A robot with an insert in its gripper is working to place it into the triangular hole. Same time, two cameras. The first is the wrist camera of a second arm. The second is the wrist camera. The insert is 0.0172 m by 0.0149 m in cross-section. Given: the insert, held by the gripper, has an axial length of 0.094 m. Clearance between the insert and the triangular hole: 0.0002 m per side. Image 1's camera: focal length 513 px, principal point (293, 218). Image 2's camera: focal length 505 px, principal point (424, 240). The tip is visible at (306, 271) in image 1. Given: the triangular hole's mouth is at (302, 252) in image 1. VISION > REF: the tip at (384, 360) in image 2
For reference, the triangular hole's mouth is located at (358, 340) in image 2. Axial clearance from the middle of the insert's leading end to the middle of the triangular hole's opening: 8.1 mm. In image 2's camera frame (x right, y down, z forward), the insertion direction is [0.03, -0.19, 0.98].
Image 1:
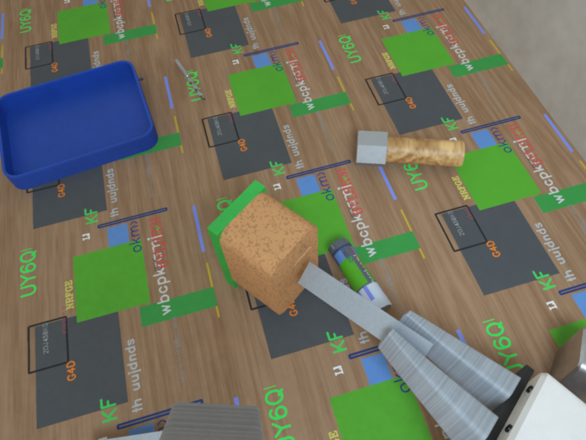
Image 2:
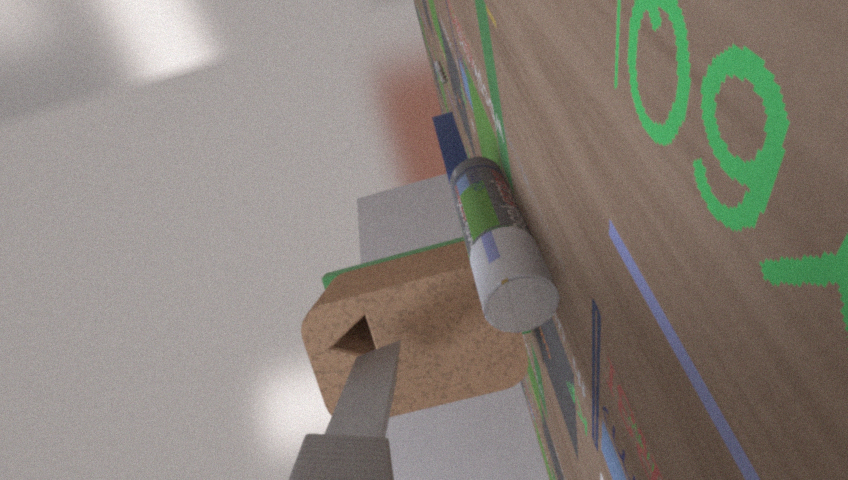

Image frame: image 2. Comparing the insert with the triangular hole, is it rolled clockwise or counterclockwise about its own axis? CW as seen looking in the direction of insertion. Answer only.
clockwise
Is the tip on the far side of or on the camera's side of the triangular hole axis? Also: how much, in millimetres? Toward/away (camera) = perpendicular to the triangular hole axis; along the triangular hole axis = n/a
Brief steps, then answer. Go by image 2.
Image 2: tip at (384, 360), triangular hole at (358, 340)
Image 1: tip at (306, 271), triangular hole at (302, 252)
Let g be the gap along the axis, d the offset away from image 2's camera, and s the offset to the right in image 2
s ≈ 11.0 mm
In image 2 it looks 3.1 mm out along the axis: 0.41 g + 0.91 d - 0.06 s = 3.1
In image 1 it looks 9.5 mm out along the axis: 0.95 g - 0.26 d + 0.18 s = 9.5
Solving: g = 8.1 mm, d = 0.5 mm
Final answer: 0.5 mm to the far side
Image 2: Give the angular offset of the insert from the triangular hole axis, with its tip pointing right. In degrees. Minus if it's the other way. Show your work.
Tip at (384, 360)
30 mm back along its center line: (372, 403)
If it were straight, that would be at (373, 404)
The difference has a component of 1.3 px left
At about 3.43 px/mm, that's 1.3 / 3.43 = 0.4 mm
Its back end leans asin(0.4 / 30) = 1° that way, so its tip points right
Final answer: 1
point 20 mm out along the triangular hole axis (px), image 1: (326, 268)
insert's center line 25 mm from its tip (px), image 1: (336, 291)
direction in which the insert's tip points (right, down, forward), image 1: [-0.79, -0.50, 0.36]
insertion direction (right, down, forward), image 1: [-0.78, -0.52, 0.36]
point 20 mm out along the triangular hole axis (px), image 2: (348, 364)
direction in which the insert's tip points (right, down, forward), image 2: [0.04, -0.18, 0.98]
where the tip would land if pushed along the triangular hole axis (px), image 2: (386, 351)
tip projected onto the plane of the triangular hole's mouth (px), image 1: (297, 265)
